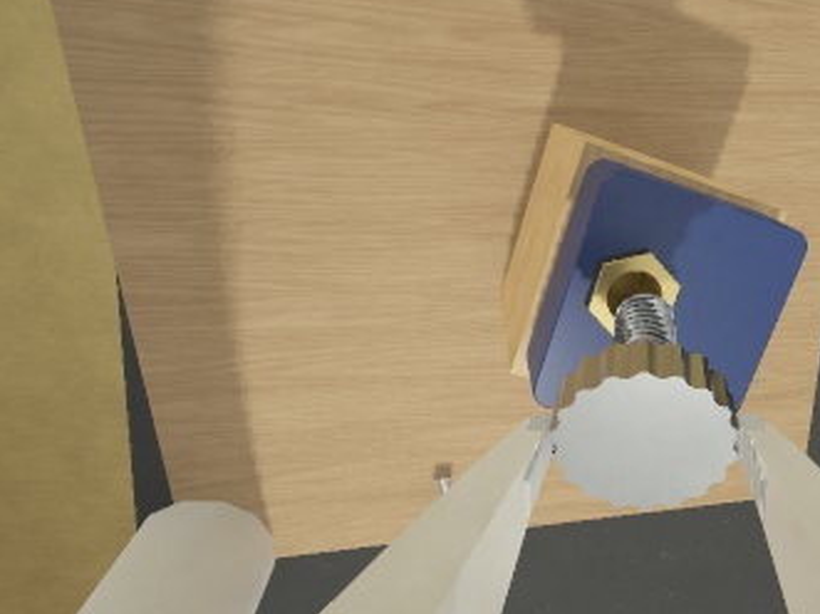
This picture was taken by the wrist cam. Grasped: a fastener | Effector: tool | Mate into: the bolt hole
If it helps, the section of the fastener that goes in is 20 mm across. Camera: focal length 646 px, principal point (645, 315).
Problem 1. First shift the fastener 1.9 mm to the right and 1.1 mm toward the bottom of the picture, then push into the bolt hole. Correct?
No. Tilt the fastener's back end 13.8 deg to the right and 13.0 deg toward the top of the picture, pivoting on its tip. Then make that move, and guide it straight in.

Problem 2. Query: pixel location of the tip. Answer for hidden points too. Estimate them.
(644, 317)

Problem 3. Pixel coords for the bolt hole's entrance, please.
(634, 298)

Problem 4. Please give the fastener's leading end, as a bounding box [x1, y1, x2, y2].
[617, 293, 672, 339]

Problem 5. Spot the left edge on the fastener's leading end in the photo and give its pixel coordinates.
(617, 315)

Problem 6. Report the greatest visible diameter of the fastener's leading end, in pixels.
55 px

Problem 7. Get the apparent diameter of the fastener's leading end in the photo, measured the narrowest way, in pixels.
45 px

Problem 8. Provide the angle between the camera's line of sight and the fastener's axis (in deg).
33.8 deg

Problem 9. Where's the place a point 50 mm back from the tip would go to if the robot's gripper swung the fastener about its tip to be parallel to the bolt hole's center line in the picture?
(692, 383)

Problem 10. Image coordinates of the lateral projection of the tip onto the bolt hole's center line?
(650, 319)
